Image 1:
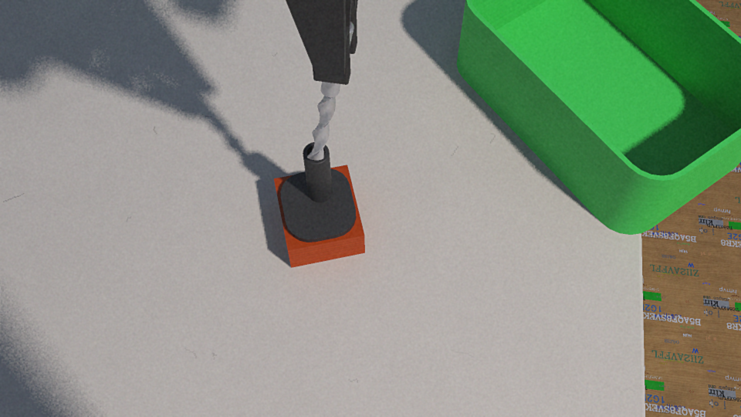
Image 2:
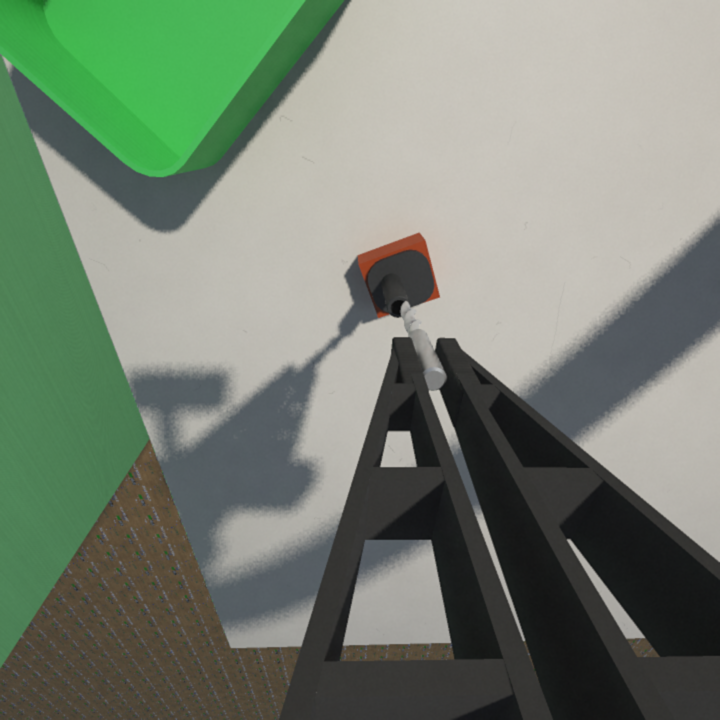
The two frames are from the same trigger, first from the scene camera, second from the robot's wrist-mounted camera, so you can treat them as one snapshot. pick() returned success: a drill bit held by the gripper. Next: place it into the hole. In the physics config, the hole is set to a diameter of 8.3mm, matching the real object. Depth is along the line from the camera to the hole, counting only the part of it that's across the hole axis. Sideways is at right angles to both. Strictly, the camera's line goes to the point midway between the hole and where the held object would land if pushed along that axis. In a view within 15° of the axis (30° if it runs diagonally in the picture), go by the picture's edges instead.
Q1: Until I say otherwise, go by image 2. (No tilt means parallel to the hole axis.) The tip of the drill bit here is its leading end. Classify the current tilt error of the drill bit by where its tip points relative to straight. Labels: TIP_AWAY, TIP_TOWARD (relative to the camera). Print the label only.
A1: TIP_AWAY
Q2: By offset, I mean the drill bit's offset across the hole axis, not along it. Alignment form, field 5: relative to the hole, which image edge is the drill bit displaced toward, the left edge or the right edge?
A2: Right edge
